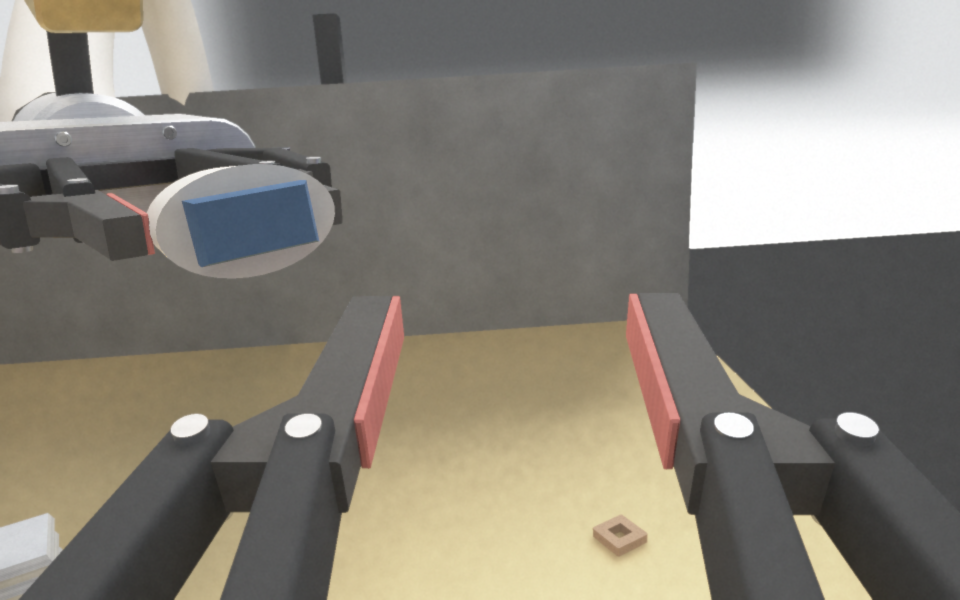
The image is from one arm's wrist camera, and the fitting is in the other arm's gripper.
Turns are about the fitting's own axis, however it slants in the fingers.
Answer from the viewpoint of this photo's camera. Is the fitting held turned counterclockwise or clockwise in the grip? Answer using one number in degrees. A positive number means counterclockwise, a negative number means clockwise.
4
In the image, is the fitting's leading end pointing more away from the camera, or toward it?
Toward
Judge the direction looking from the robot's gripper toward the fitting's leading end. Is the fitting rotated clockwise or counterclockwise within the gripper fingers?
Clockwise
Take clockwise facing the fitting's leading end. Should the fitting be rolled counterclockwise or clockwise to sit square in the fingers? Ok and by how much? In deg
Clockwise, 4°
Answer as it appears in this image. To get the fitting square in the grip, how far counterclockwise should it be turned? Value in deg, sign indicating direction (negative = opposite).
-4
